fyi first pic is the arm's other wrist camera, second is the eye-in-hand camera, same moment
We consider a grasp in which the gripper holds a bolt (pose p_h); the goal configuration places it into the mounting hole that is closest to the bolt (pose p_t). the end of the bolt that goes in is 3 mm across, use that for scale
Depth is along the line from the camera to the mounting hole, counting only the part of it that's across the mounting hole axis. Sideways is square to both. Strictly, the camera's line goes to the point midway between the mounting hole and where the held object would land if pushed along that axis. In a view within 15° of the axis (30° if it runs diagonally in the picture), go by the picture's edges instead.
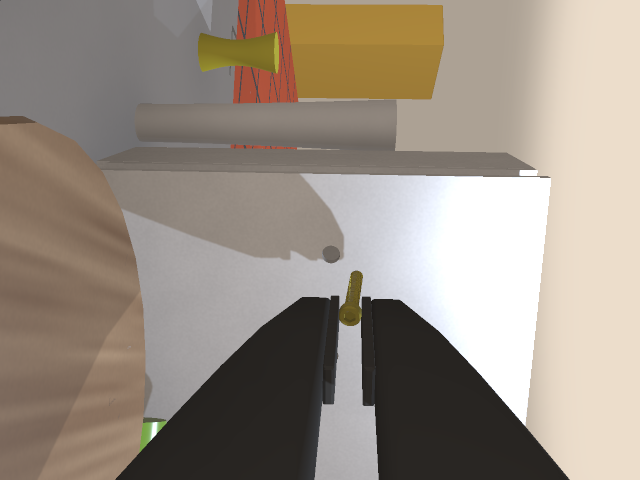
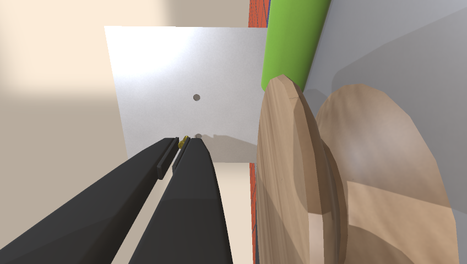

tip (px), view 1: [356, 276]
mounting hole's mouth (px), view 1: [330, 254]
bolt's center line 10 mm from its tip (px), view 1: [353, 297]
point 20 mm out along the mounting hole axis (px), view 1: [327, 281]
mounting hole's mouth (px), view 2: [198, 136]
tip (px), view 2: [186, 137]
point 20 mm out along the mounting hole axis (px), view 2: [193, 149]
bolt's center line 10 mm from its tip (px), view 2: [184, 141]
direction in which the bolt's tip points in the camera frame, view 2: [-0.07, -0.21, 0.97]
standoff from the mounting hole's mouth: 8.3 mm
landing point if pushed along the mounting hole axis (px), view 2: [189, 133]
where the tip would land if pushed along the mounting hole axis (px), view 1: [356, 265]

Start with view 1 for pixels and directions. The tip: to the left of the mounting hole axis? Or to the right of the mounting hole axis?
right

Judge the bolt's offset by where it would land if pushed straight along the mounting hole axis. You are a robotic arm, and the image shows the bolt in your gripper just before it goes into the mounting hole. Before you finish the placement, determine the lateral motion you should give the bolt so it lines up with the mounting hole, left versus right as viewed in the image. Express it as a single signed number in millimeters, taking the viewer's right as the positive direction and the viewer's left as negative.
-6.4 mm

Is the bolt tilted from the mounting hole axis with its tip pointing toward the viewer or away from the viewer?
toward

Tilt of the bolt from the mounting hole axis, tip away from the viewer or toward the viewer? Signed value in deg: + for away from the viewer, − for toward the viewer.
-9

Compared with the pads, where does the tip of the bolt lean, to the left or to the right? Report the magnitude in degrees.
4 degrees right

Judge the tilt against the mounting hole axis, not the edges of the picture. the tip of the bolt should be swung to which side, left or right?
left

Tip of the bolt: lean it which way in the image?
Left

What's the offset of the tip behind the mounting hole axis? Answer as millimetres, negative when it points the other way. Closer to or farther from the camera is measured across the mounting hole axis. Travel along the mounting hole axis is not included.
2.3

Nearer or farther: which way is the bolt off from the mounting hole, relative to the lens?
Farther
